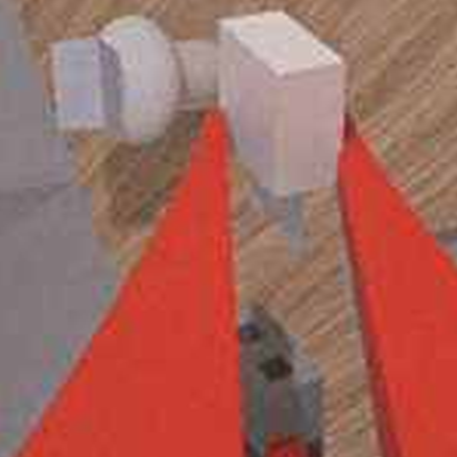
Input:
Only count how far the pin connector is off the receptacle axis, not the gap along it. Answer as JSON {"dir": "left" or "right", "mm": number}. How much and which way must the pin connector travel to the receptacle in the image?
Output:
{"dir": "left", "mm": 2.3}
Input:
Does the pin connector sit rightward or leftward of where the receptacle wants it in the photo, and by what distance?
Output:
Rightward, 2.3 mm
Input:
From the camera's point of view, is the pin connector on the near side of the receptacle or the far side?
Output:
The near side.
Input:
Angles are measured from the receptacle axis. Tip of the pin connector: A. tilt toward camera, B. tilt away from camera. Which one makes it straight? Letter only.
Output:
B
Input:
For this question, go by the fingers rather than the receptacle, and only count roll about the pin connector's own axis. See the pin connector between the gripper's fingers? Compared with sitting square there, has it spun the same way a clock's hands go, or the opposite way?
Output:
It has spun the opposite way to a clock's hands, by 22.4°.
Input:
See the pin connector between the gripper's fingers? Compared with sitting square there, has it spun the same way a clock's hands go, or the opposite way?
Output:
It has spun the opposite way to a clock's hands, by 22.4°.
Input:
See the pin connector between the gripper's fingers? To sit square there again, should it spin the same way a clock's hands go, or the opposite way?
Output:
It should spin the same way as a clock's hands, by 22.4°.
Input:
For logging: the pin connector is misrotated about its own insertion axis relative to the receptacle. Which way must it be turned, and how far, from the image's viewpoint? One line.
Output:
counterclockwise 5.7 degrees
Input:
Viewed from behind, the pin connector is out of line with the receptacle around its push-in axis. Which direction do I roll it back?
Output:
Counterclockwise
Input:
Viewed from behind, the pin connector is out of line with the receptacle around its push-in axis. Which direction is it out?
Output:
Clockwise
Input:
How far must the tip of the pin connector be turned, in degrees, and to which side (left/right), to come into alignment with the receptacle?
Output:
1.8 degrees, right
